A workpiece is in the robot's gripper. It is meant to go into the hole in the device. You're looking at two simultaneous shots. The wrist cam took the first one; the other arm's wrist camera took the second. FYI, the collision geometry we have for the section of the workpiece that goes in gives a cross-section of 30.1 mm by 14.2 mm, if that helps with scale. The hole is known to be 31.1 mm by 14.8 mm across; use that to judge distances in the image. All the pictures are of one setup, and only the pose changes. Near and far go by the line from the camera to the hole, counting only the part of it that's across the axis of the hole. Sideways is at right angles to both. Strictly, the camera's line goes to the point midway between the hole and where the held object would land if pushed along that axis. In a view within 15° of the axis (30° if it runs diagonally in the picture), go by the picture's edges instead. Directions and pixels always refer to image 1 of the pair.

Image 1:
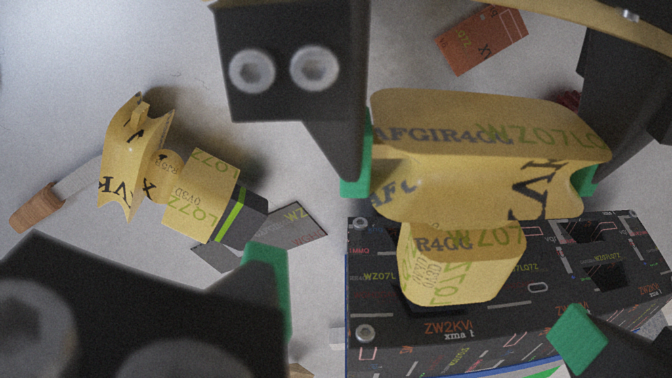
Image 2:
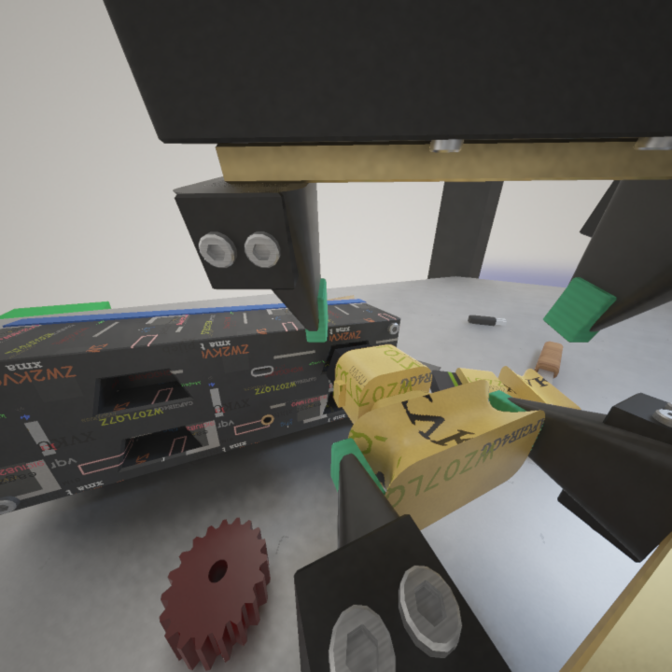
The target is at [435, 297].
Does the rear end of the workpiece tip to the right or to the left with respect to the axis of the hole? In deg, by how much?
0°
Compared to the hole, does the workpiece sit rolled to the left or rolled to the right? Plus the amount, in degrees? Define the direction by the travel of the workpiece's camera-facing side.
0°
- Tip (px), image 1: [436, 295]

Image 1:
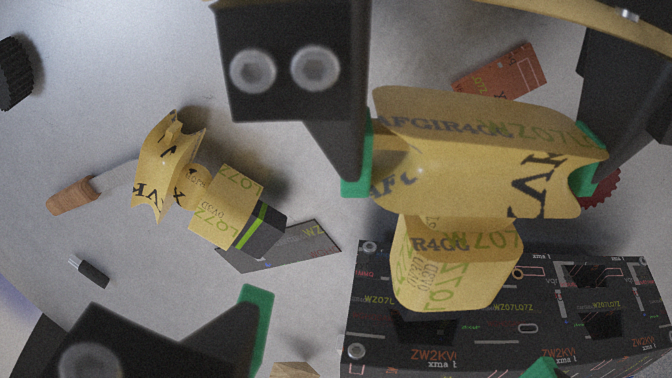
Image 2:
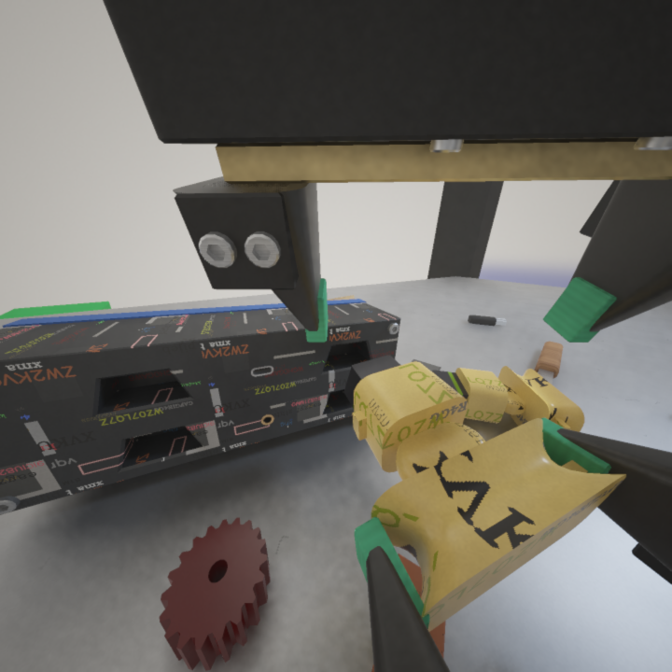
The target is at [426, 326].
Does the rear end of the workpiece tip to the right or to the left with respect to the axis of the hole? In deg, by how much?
Right, 1°
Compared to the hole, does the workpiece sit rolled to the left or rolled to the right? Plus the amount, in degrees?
Right, 8°
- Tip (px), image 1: [428, 305]

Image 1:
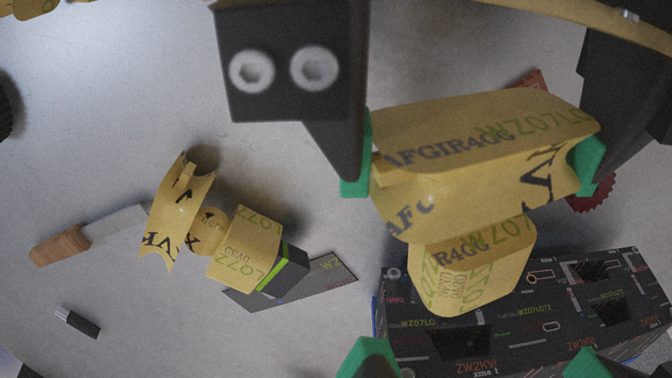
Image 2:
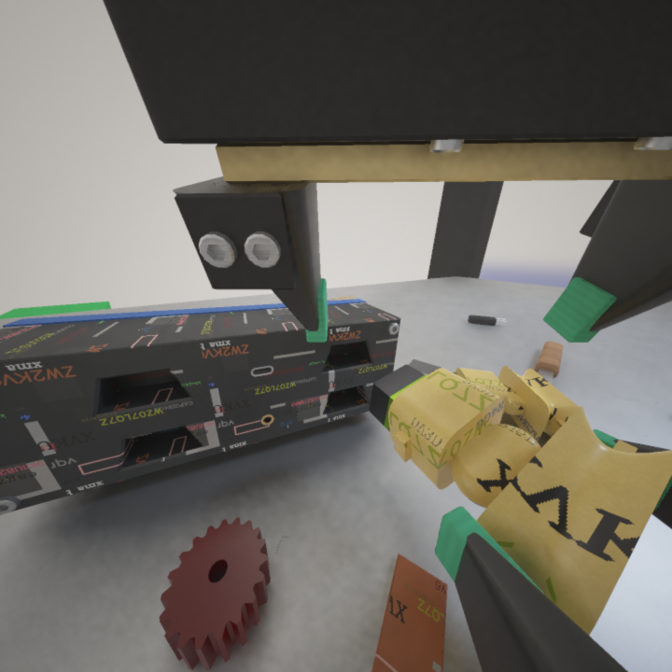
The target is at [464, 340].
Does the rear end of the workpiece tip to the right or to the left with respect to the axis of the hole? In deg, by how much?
Left, 5°
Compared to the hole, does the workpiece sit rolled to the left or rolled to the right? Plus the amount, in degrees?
Right, 14°
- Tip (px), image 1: [454, 301]

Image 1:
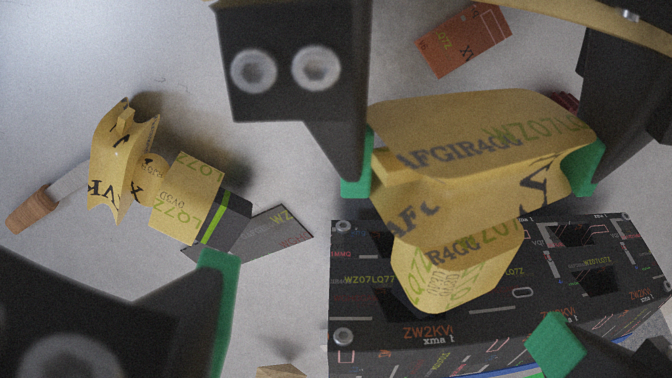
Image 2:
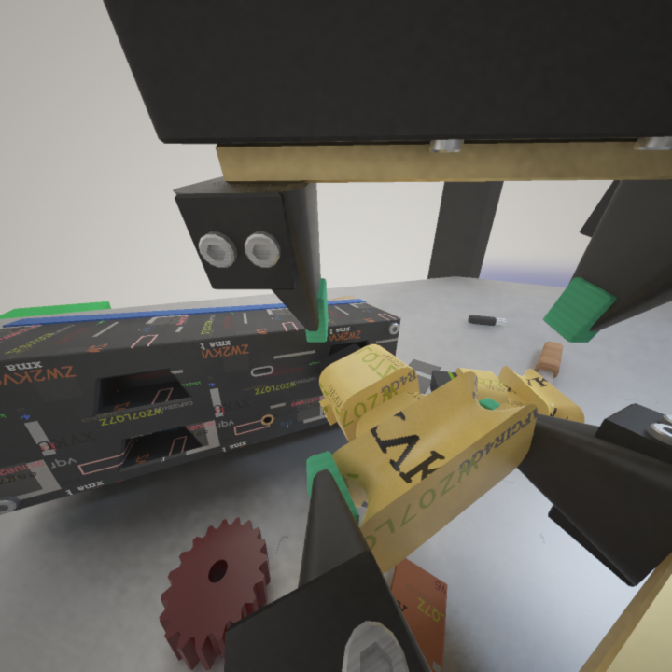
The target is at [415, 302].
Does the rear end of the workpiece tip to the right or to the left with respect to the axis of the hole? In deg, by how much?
0°
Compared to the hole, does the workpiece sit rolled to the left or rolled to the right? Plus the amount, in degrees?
Right, 19°
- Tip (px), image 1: [434, 295]

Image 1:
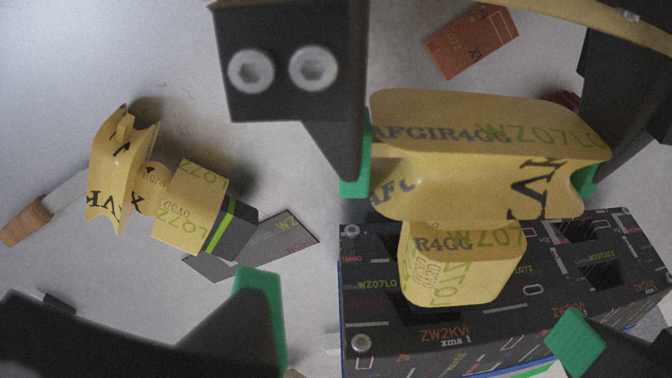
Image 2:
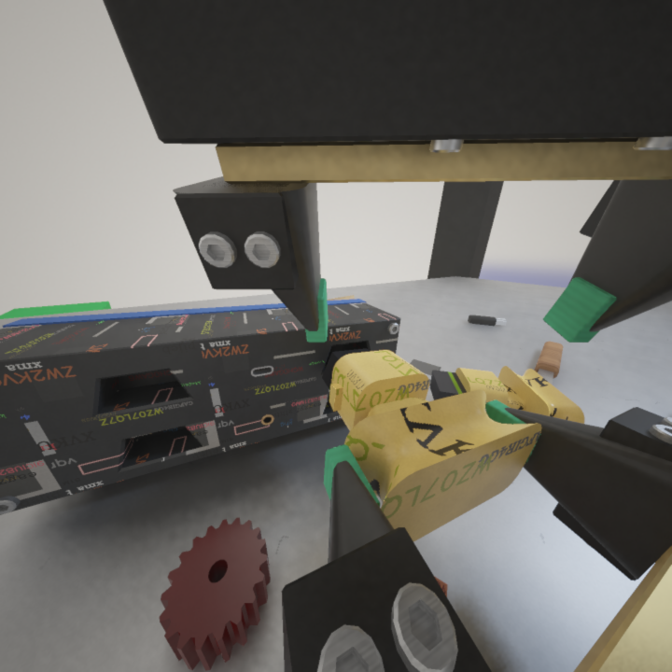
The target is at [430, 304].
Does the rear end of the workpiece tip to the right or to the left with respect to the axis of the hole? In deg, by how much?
Left, 1°
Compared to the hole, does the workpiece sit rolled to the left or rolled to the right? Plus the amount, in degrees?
Left, 3°
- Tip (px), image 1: [437, 297]

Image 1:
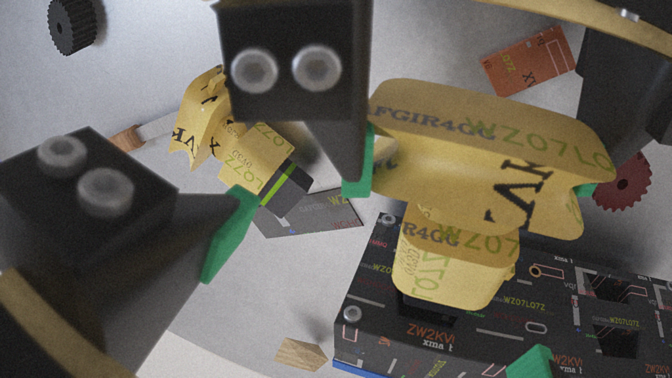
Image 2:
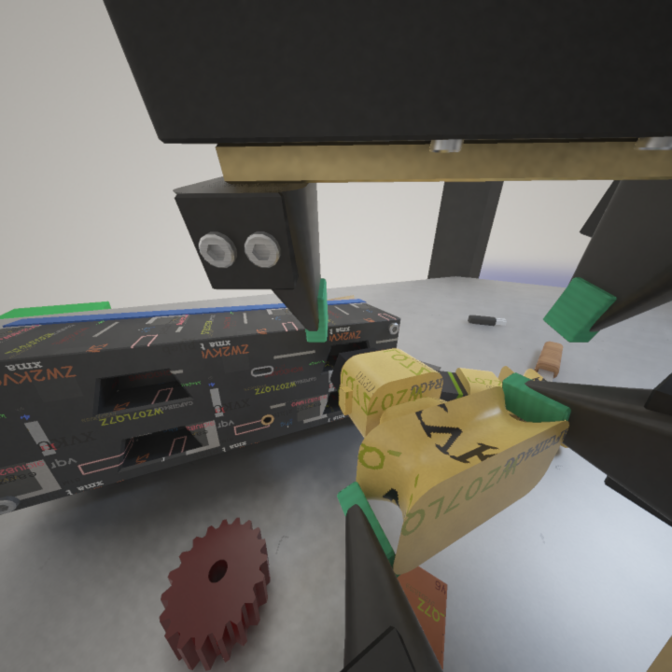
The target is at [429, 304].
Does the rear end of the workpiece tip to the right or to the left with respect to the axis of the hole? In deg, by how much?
0°
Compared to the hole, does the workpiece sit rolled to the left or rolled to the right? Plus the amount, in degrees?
0°
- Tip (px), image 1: [434, 295]
